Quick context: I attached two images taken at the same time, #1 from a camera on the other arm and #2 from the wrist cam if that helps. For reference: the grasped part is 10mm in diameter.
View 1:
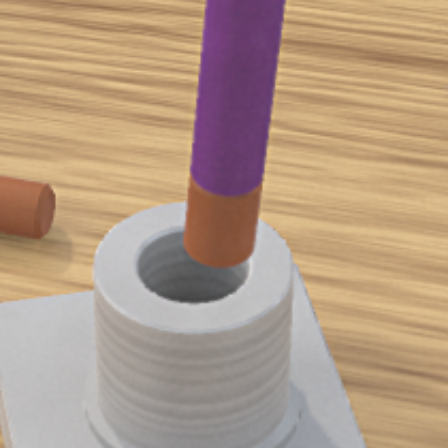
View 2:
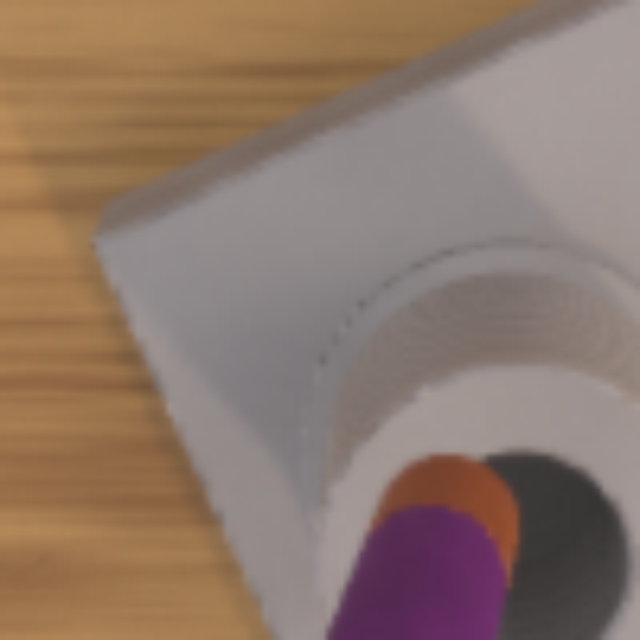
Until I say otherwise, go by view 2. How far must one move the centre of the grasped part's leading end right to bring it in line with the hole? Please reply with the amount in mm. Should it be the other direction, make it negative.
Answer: 5
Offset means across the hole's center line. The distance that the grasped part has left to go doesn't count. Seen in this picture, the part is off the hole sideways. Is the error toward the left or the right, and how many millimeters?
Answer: Toward the left, 5 mm
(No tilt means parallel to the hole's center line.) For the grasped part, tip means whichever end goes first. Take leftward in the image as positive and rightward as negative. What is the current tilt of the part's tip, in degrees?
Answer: -5°
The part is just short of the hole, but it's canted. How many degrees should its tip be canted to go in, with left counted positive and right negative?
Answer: +5°
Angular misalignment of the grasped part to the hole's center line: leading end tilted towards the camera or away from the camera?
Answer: Away
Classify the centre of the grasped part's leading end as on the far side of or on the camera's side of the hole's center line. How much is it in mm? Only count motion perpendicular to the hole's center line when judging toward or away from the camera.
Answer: 6 mm to the camera's side
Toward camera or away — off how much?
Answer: 6 mm toward the camera.
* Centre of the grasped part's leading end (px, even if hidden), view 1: (218, 247)
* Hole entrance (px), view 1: (193, 263)
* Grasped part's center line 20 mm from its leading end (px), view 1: (230, 142)
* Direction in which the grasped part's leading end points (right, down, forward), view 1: [0.00, 0.72, 0.69]
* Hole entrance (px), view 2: (516, 567)
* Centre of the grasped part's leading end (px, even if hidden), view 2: (447, 523)
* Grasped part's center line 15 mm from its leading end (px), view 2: (429, 583)
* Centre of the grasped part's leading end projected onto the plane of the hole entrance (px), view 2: (447, 481)
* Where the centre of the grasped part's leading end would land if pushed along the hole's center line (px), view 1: (217, 296)
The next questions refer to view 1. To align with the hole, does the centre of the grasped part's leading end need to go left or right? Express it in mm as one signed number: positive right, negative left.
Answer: -4
